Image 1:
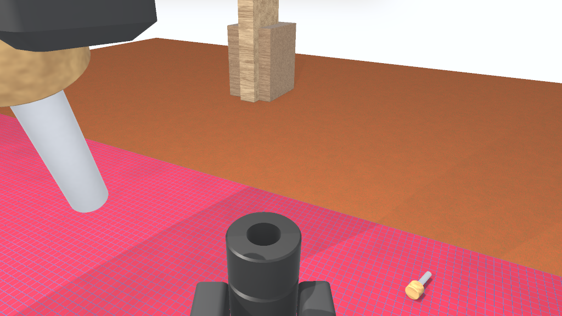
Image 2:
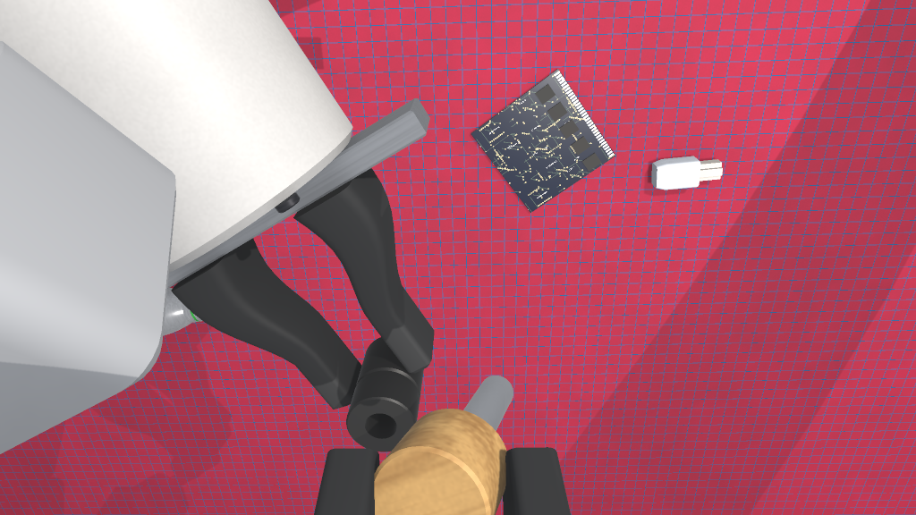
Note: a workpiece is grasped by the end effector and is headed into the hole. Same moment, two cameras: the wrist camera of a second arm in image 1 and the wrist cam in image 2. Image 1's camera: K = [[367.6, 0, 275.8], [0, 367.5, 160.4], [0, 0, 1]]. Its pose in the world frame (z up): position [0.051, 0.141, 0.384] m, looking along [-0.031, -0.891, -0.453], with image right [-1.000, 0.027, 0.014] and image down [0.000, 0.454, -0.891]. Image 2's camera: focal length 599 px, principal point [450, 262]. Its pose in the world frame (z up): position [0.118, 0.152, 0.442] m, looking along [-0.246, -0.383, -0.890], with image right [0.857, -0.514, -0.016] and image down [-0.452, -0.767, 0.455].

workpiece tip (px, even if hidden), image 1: [90, 199]
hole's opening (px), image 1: [263, 233]
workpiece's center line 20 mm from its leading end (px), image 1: [51, 126]
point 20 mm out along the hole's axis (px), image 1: [264, 153]
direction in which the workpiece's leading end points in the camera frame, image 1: [-0.10, 0.64, 0.77]
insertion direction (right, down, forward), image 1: [-0.02, 0.87, 0.49]
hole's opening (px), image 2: [380, 426]
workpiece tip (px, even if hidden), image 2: [497, 389]
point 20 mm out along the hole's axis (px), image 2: [366, 491]
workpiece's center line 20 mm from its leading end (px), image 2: [473, 430]
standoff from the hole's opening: 12 mm
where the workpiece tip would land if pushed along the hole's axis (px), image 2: [496, 357]
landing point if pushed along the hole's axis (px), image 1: [103, 245]
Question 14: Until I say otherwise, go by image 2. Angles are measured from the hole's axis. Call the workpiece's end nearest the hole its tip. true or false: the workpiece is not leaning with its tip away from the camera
false
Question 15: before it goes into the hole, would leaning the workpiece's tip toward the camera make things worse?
no
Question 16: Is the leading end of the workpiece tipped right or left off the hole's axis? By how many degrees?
right, 16°
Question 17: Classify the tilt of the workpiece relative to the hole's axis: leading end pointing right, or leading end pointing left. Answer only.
right
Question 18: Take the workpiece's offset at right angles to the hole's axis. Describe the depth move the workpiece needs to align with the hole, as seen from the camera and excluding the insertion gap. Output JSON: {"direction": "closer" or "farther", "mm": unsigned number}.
{"direction": "farther", "mm": 22}
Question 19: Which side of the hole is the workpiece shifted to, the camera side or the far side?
The camera side, 22 mm.
